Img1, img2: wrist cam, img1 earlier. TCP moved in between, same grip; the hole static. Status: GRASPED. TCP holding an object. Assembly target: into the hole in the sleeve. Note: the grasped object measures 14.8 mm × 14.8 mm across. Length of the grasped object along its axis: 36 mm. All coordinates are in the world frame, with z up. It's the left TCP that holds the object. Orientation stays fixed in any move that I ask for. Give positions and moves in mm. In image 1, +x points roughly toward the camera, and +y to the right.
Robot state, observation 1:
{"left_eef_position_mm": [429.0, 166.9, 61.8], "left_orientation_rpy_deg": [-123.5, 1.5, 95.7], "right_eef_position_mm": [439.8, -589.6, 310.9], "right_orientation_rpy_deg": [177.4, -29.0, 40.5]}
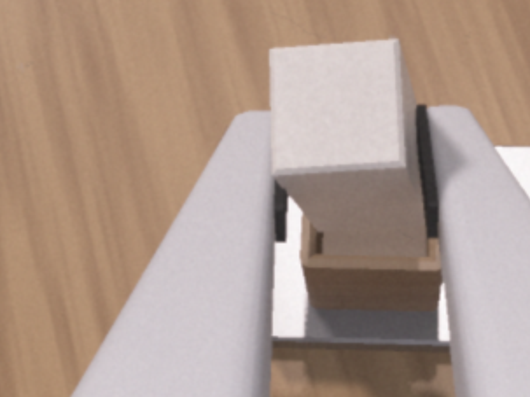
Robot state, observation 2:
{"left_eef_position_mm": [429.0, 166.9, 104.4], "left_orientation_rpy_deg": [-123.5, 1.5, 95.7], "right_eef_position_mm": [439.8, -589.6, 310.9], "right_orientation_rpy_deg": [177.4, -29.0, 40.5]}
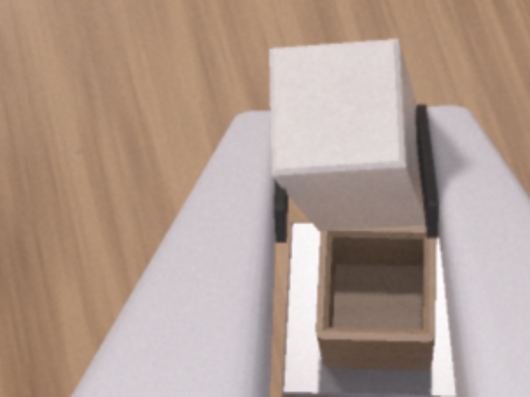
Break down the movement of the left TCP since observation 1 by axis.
[0.0, 0.0, 42.6]
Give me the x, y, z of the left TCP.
[429.0, 166.9, 104.4]
